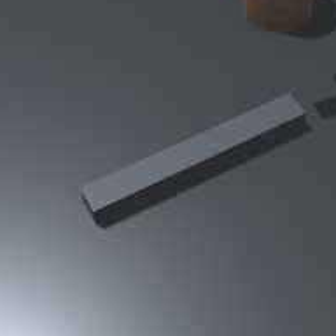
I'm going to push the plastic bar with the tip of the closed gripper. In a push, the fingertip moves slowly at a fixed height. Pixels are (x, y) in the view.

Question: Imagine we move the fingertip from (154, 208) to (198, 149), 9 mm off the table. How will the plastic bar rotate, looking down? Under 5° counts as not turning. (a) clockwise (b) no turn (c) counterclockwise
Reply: a
